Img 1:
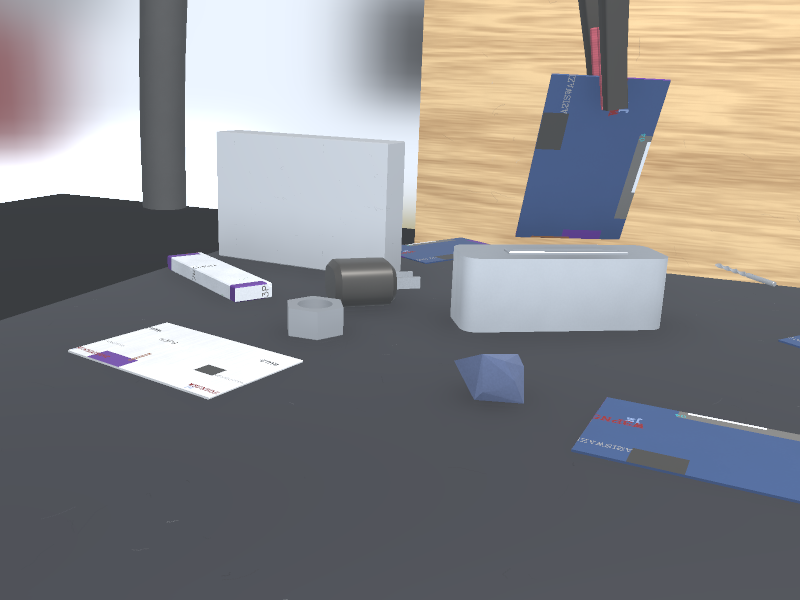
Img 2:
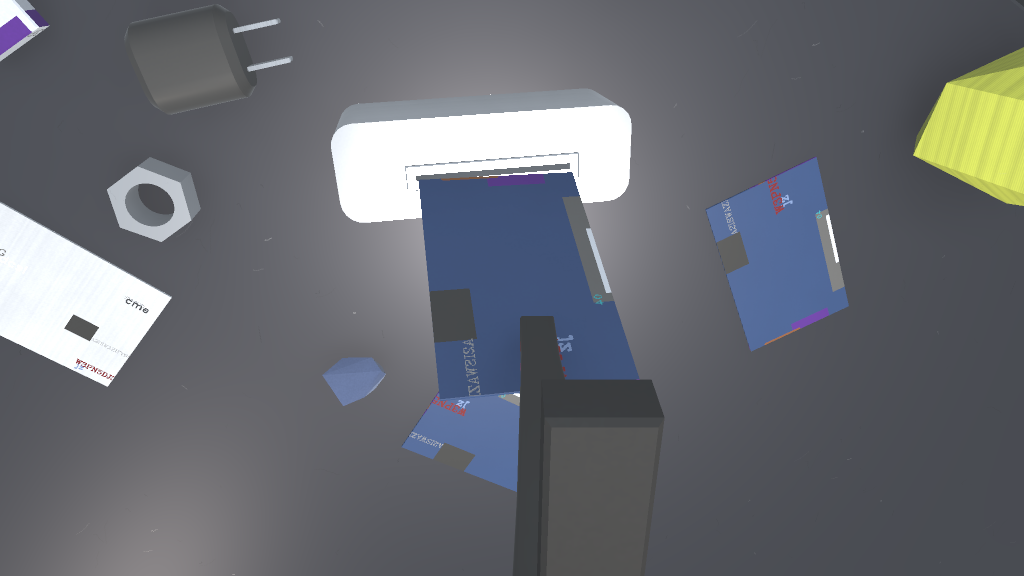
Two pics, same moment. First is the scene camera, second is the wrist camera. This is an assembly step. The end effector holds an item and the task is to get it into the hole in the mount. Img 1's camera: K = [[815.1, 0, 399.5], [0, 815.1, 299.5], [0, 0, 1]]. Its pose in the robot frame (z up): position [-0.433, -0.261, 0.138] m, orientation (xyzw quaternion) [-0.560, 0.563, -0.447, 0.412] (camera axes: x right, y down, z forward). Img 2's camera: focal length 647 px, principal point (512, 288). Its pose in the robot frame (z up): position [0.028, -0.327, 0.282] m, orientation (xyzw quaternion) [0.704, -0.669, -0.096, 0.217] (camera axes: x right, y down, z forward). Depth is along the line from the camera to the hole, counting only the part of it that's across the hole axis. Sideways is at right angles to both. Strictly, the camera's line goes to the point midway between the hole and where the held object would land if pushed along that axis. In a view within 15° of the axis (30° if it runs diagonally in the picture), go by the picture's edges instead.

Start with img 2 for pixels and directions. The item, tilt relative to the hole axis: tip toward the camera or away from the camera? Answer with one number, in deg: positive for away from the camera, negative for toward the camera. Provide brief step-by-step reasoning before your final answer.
Tip at (496, 176)
50 mm back along its center line: (520, 286)
If it were straight, that would be at (520, 226)
The difference has a component of 59.9 px away from the camera
At about 3.13 px/mm, that's 59.9 / 3.13 = 19.1 mm
Its back end leans asin(19.1 / 50) = 22° that way, so its tip points toward the camera
Answer: -22

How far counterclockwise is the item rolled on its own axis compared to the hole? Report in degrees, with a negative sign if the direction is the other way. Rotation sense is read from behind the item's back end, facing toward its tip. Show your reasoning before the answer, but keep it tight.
Across its tip, its midline runs from (422, 180) to (568, 172)
Matched to the hole, that would run from (422, 182) to (568, 170)
So it's rolled about 2° clockwise
Answer: -2
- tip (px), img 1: (567, 238)
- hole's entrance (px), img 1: (566, 250)
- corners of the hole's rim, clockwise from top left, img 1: (513, 249), (617, 249), (618, 250), (514, 250)
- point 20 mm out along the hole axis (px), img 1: (570, 210)
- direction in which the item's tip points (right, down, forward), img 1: [-0.09, 0.77, 0.63]
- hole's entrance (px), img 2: (494, 172)
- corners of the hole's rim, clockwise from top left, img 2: (416, 175), (569, 163), (569, 169), (416, 181)
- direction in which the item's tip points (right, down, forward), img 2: [-0.15, -0.77, 0.62]
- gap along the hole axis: 6.1 mm
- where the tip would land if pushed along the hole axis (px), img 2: (494, 171)
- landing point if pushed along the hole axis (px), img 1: (566, 250)

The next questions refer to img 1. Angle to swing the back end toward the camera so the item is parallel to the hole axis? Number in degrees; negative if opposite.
-23
